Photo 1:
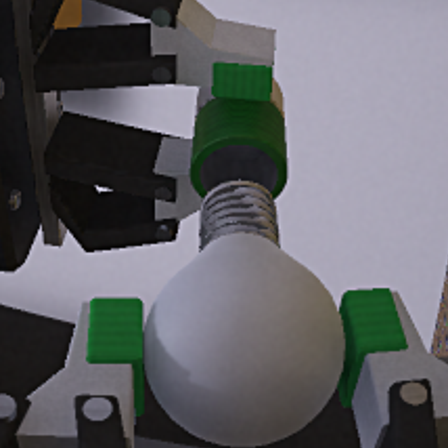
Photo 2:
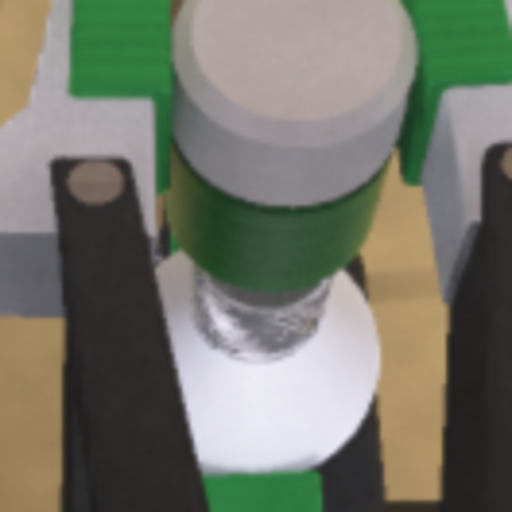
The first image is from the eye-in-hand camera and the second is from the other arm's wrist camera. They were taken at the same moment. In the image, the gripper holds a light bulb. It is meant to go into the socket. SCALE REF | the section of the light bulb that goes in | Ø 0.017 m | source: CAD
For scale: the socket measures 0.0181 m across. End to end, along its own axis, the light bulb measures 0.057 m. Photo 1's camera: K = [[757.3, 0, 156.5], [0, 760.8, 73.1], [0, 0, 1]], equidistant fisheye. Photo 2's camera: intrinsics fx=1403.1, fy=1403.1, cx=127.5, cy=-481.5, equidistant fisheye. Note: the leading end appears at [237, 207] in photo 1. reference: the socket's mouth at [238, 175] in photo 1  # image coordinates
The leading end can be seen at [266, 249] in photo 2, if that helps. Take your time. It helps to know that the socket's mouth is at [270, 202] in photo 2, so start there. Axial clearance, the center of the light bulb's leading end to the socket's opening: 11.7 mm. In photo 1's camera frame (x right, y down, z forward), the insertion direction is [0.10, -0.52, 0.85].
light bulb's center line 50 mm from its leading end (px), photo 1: [245, 398]
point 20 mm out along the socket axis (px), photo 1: [237, 235]
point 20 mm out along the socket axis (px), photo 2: [257, 279]
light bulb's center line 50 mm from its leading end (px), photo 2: [241, 384]
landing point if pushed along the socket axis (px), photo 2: [274, 202]
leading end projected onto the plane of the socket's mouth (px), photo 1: [238, 174]
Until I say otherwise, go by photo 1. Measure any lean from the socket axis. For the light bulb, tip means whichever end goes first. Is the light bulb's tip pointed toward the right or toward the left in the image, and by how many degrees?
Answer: Toward the left, 3°
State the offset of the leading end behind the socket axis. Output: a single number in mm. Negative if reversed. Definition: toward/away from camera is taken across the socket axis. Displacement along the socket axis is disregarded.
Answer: -1
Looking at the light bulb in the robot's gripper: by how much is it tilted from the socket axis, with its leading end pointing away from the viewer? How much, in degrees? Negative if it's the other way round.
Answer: 0
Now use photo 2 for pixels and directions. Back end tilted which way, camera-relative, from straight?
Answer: Away from the camera.
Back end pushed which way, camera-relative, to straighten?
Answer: Toward the camera.
